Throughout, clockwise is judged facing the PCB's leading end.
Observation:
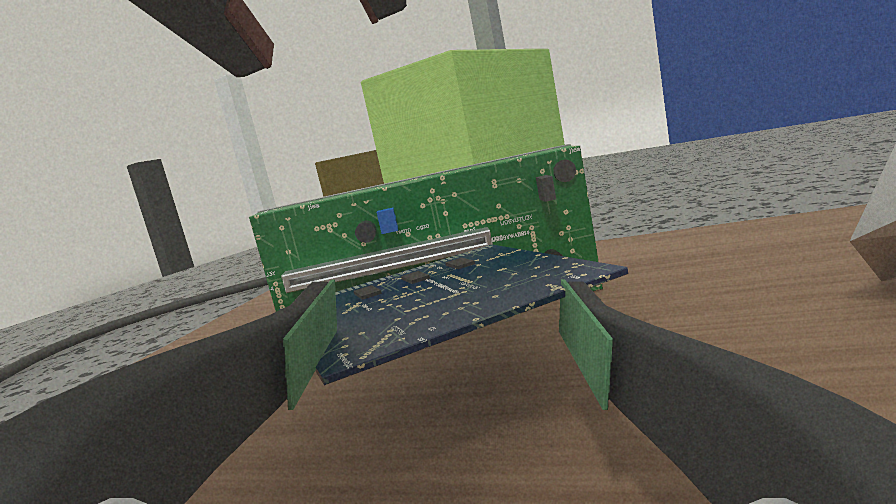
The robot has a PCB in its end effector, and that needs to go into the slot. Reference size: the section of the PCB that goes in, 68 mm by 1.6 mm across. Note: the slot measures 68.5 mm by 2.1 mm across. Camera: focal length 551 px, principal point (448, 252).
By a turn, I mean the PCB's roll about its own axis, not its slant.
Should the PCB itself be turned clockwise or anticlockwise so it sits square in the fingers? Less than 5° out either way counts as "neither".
anticlockwise
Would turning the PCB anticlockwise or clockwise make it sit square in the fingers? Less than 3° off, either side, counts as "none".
anticlockwise
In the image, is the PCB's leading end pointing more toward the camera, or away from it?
away
